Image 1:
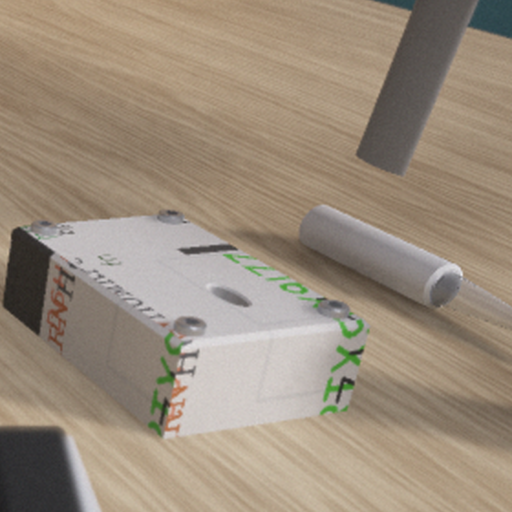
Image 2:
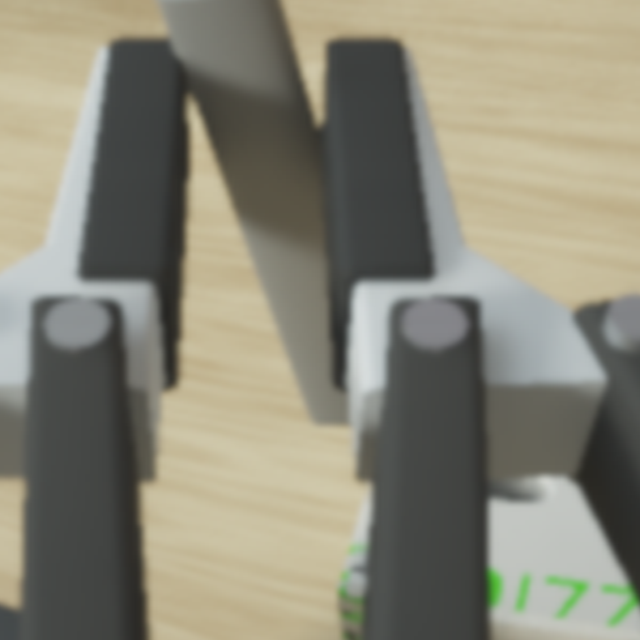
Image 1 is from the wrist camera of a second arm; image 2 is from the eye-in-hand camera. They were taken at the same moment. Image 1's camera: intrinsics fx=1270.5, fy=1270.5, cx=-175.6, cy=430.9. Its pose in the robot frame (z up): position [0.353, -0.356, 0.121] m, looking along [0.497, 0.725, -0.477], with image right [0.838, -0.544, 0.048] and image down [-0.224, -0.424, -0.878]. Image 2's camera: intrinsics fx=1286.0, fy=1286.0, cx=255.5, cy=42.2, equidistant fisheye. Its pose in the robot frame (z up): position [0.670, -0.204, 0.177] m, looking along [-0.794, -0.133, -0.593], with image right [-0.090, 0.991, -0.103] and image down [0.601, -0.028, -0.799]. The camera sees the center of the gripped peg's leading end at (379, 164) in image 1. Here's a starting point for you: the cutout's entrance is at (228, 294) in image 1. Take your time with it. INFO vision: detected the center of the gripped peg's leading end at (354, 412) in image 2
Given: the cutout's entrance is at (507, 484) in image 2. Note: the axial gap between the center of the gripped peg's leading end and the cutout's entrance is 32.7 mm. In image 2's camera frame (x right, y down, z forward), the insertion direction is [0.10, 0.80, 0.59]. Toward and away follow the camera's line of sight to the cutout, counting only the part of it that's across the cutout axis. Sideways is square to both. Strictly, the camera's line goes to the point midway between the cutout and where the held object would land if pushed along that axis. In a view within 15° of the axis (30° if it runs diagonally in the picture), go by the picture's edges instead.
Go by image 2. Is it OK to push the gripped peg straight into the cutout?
Not yet. Swing the gripped peg's top 8° to the right, pivoting on its lower end. Turn it 18° clockwise, as seen from its top. Move the gripped peg 19.9 mm to the right and 11.1 mm away from the viewer. Then push it straight in.
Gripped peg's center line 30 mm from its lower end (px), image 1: (442, 11)
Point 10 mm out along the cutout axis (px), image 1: (238, 250)
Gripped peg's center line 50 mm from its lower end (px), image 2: (248, 88)
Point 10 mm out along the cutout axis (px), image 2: (511, 444)
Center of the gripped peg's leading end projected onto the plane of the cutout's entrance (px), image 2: (365, 551)
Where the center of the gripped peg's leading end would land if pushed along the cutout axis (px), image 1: (339, 319)
